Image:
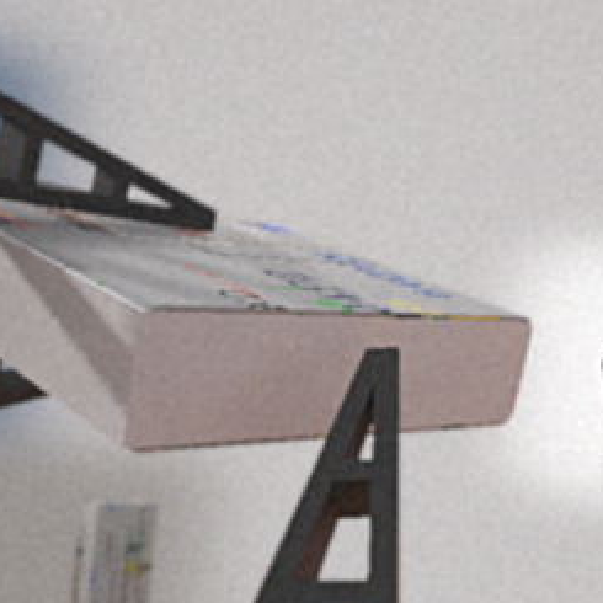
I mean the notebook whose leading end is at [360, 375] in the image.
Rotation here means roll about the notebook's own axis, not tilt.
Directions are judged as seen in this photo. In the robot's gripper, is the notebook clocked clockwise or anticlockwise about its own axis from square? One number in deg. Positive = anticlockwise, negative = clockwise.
4.2
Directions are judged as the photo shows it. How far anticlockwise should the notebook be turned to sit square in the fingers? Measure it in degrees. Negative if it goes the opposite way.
-4.2
